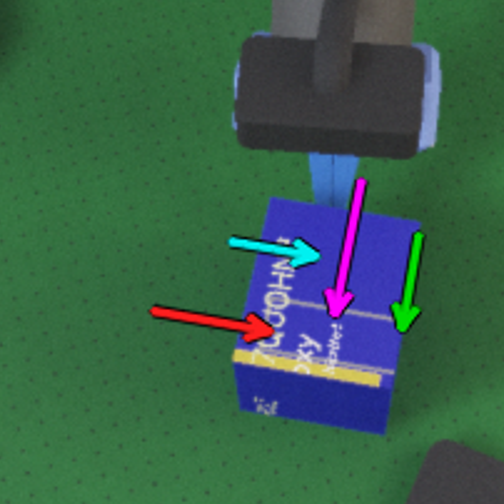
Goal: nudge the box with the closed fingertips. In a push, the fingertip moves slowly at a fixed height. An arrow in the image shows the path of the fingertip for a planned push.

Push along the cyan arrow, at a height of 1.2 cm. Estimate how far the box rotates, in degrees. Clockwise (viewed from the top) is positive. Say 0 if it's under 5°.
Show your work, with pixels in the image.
The push goes from (232, 241) to (315, 256).
In the image, it goes mostly right.
The center of mass is at (328, 317). Projected to the push's height, it's at (328, 334).
The push's line passes above the center of mass.
Pushing right, above the center of mass, turns it clockwise.
Answer: 19
